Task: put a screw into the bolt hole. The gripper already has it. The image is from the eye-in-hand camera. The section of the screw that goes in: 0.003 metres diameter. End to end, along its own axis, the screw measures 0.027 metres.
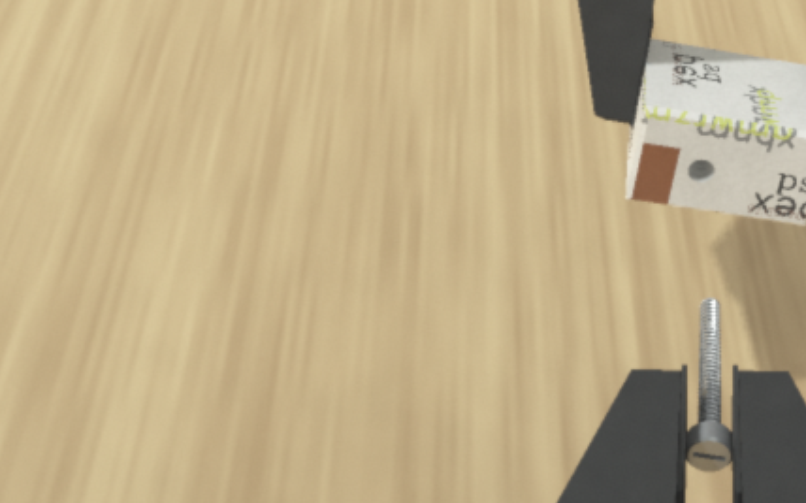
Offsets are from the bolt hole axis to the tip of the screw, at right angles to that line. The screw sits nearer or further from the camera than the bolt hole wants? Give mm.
Further, 11.1 mm.

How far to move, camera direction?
11.1 mm toward the camera.

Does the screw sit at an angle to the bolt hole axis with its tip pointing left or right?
Right

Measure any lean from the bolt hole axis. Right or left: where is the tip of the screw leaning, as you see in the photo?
right

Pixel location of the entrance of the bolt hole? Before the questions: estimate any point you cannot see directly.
(701, 171)

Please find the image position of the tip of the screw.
(710, 305)

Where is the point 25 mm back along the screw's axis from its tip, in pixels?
(709, 446)

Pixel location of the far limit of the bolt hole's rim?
(702, 182)

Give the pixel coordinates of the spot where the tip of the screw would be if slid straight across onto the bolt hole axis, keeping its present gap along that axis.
(706, 242)

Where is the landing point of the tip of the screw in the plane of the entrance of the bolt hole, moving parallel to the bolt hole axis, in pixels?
(704, 229)

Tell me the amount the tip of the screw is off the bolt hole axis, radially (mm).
11.1 mm
